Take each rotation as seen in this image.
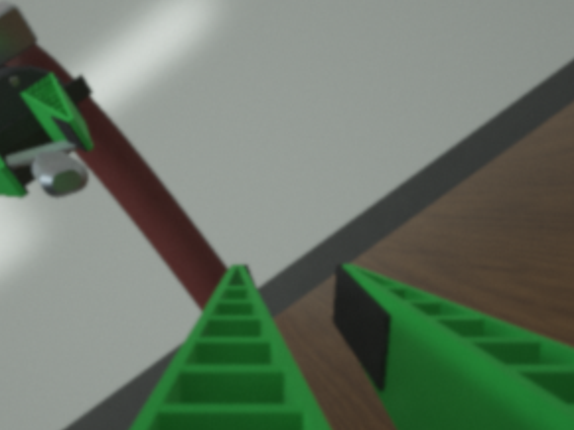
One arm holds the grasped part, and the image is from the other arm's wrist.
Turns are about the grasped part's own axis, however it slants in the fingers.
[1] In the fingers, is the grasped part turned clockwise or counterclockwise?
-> clockwise
